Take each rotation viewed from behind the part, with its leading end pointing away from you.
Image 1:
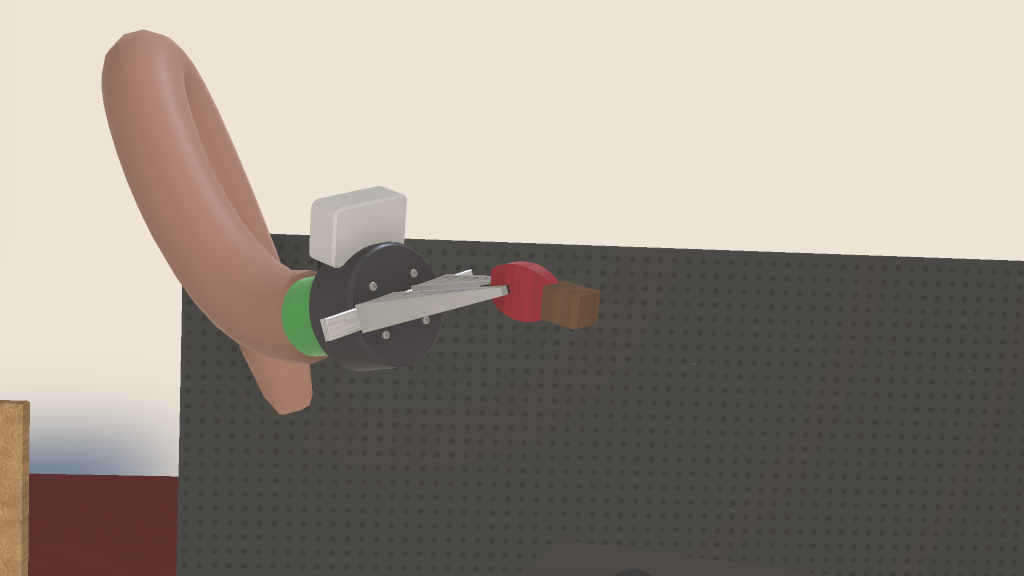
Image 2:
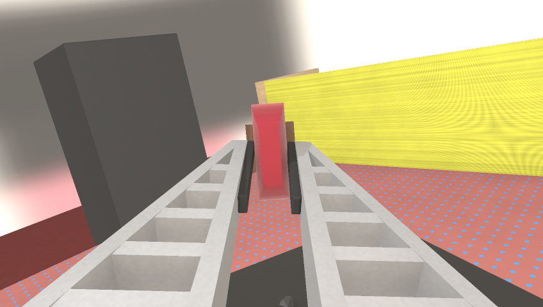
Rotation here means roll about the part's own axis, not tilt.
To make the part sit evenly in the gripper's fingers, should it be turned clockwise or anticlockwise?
Clockwise
